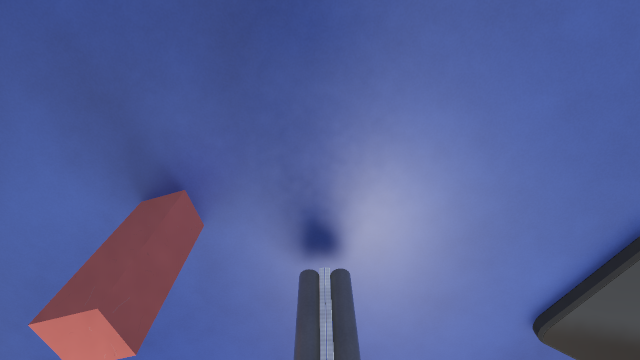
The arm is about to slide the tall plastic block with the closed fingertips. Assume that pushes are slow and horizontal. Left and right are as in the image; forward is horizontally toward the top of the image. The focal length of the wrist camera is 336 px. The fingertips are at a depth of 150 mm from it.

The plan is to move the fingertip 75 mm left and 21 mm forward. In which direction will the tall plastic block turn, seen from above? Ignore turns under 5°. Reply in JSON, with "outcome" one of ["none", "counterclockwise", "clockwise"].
{"outcome": "clockwise"}

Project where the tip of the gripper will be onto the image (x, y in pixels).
(145, 245)

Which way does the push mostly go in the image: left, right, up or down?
left

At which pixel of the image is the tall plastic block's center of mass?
(139, 262)
